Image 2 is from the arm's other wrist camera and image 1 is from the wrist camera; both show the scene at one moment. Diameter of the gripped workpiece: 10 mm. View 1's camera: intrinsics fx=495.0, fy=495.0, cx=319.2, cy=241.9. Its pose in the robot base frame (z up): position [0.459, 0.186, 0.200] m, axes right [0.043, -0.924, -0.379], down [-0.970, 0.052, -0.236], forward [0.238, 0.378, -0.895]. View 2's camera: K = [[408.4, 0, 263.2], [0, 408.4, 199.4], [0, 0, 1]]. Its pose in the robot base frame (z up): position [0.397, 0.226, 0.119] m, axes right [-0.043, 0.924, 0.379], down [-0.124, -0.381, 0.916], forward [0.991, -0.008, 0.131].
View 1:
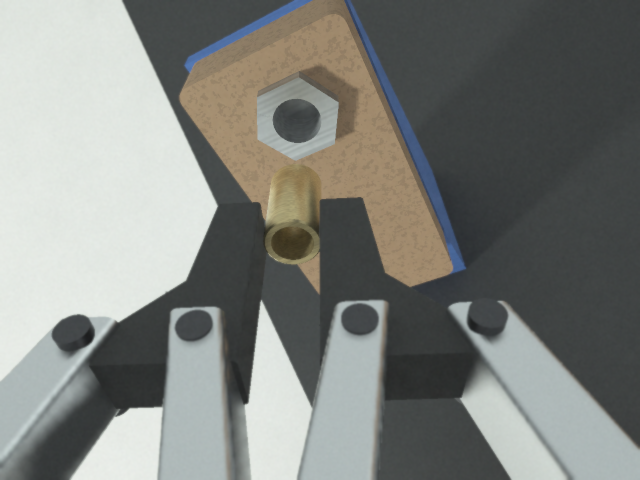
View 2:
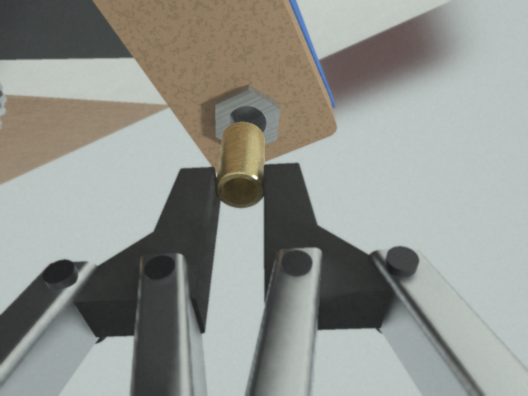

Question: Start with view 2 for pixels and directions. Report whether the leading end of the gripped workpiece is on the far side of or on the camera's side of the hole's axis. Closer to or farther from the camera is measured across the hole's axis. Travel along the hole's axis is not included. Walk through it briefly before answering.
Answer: View 2: leading end at [243, 140], hole at [247, 123]
View 1: leading end at [296, 186], hole at [297, 121]
Let g be the gap along the axis, d the offset away from view 2's camera, and s the offset to the right in view 2
s ≈ -0.7 mm
In view 2 it looks 3.9 mm out along the axis: 0.52 g + 0.86 d + 0.01 s = 3.9
In view 1 it looks 12.3 mm out along the axis: 0.47 g - 0.88 d + 0.01 s = 12.3
Solving: g = 16.3 mm, d = -5.3 mm
Final answer: camera's side
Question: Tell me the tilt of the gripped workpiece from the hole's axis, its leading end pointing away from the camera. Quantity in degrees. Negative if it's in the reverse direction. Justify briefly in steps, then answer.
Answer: If it were straight, the gripped workpiece would be seen about 33° from end-on
It's seen about 36° from end-on
Its tail end leans 36 - 33 = 3° away from the camera, so its leading end points towards the camera
Final answer: -3
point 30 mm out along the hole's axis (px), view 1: [290, 207]
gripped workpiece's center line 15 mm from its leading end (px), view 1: [293, 233]
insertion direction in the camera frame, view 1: [0.00, -0.67, 0.75]
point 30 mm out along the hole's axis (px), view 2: [242, 196]
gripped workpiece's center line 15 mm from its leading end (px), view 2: [240, 182]
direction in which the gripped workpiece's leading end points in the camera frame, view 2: [0.00, -0.69, 0.72]
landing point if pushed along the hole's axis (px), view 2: [245, 105]
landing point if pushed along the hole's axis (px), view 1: [298, 143]
